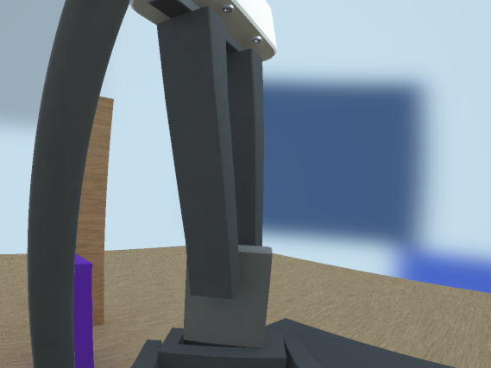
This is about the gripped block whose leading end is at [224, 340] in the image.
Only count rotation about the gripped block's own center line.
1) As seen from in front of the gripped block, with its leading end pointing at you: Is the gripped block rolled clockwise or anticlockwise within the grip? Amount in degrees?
Clockwise, 19 degrees

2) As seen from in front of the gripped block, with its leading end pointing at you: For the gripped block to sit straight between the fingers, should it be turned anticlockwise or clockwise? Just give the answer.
Anticlockwise
